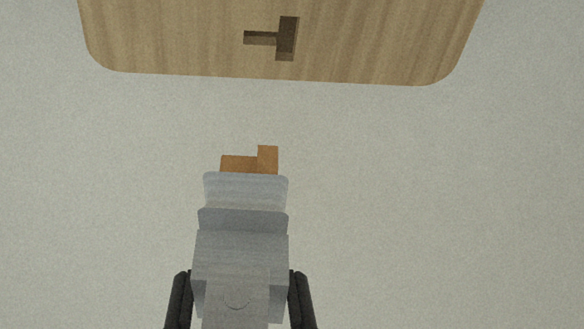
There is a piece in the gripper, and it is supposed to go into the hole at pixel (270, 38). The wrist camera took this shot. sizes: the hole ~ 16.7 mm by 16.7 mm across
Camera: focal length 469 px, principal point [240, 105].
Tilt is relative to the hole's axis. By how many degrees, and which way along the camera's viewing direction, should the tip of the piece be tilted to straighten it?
5° away from the camera

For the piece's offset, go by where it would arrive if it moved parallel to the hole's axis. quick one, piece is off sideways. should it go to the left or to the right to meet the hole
to the right

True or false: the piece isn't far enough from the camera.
False

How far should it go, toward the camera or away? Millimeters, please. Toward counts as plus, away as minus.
+22.4 mm

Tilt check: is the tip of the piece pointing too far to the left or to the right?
right

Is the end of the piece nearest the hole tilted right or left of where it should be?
right

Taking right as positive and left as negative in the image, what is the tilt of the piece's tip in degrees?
3°

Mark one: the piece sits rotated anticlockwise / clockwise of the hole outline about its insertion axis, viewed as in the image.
anticlockwise

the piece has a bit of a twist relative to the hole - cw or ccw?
ccw
